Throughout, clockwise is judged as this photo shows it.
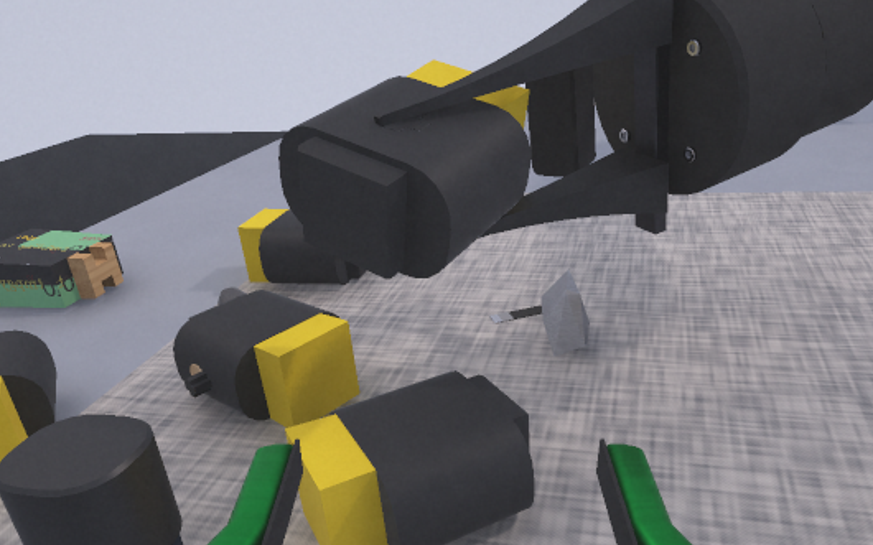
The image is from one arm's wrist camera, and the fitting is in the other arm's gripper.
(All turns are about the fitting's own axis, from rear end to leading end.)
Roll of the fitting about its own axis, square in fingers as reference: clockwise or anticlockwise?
Clockwise
